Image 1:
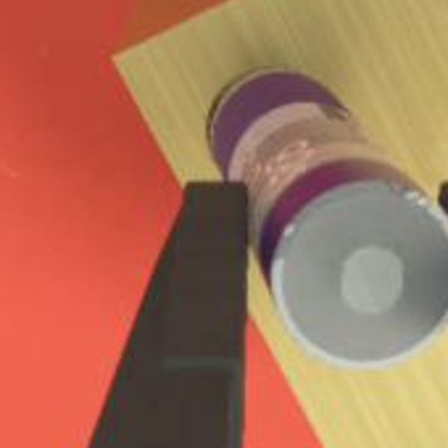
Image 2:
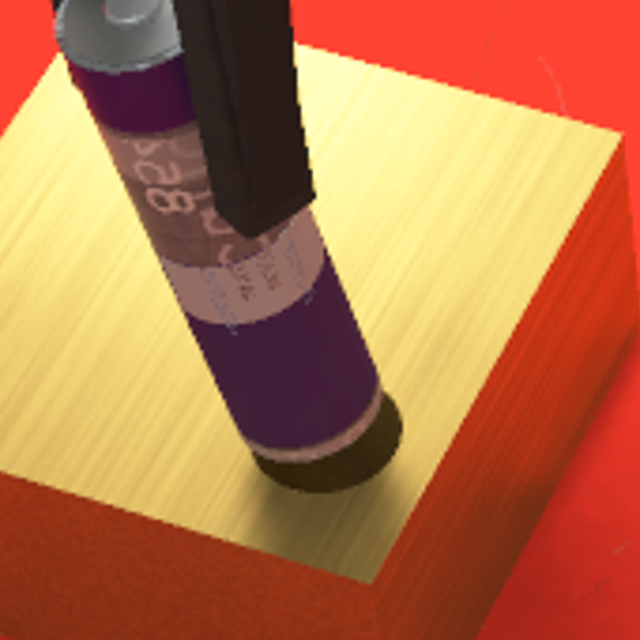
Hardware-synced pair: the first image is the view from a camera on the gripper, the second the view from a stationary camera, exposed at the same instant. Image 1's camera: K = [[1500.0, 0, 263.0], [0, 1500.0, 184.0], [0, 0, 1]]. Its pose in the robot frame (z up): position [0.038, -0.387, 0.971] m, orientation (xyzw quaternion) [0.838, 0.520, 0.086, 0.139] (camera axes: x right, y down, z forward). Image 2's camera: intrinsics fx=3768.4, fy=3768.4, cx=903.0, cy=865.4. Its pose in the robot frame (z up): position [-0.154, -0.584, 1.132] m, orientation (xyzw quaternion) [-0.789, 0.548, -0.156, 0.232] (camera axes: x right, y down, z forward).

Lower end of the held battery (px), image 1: (278, 135)
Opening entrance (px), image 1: (273, 131)
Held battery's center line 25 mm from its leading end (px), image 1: (305, 178)
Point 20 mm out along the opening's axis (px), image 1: (274, 177)
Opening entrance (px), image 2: (325, 432)
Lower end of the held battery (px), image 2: (309, 405)
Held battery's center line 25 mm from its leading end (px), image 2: (247, 264)
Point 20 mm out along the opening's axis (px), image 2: (302, 324)
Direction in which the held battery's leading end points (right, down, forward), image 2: [0.16, 0.55, 0.82]
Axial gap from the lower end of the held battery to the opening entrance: 5.4 mm
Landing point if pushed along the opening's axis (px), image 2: (315, 433)
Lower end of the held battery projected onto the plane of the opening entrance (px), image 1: (278, 124)
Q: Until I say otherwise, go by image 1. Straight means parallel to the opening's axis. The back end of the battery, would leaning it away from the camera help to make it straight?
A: Yes
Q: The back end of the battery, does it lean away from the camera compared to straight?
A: No
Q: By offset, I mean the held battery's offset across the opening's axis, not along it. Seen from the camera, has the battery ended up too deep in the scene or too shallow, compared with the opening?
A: Too shallow
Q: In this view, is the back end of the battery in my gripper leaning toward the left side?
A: No
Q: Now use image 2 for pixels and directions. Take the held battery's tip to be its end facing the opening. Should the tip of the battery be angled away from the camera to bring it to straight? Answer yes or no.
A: yes
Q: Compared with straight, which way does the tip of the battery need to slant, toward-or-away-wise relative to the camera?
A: Away from the camera
